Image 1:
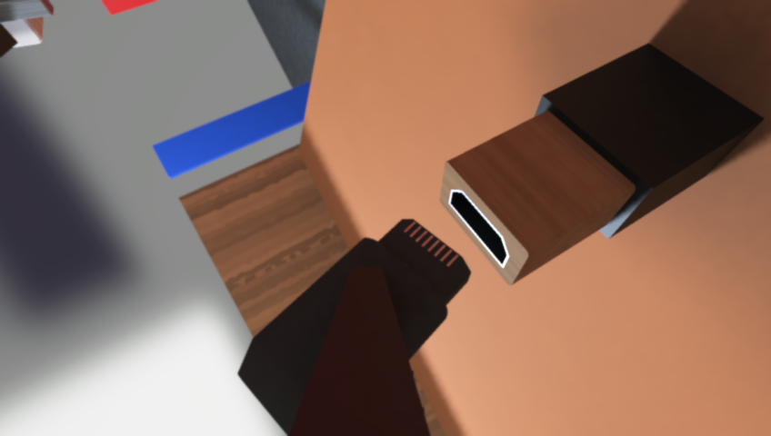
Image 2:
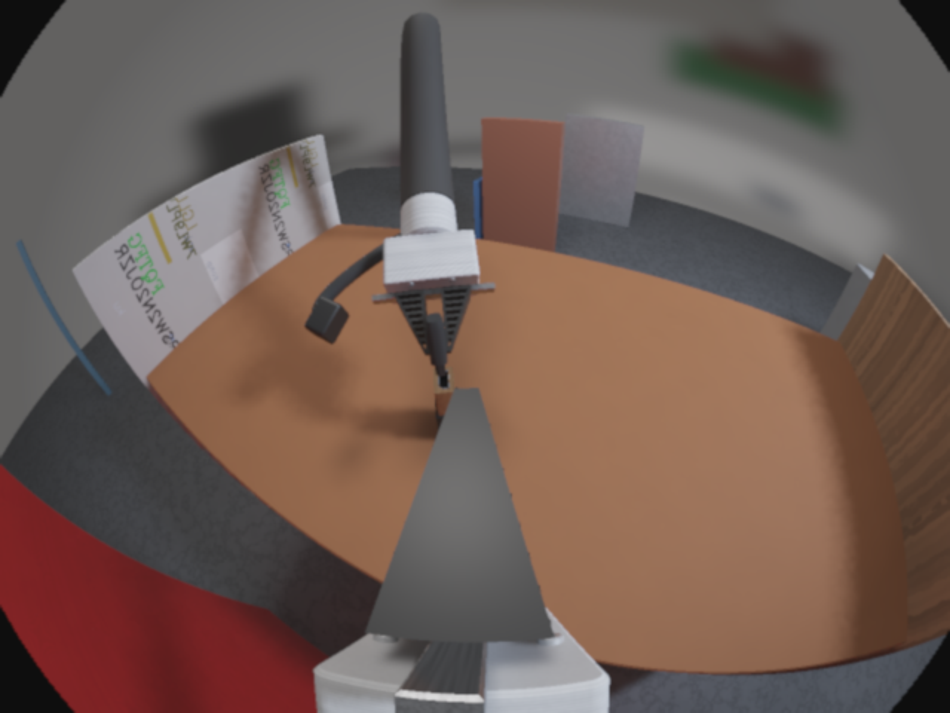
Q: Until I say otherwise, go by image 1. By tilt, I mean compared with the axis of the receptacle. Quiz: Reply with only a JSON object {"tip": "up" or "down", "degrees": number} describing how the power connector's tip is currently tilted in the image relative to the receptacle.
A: {"tip": "up", "degrees": 14}

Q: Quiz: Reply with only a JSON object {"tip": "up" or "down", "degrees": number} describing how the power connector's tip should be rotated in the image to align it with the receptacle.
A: {"tip": "down", "degrees": 14}

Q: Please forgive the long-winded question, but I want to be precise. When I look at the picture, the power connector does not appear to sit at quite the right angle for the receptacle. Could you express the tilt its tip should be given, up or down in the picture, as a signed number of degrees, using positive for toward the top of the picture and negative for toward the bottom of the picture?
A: -14°

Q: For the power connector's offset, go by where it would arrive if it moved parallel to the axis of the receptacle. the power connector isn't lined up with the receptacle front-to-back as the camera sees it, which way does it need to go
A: back, away from the camera

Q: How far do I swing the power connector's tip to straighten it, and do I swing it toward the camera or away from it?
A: 6°, toward the camera

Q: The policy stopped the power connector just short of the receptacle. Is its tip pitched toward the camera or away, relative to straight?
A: Its tip is pitched away from the camera.
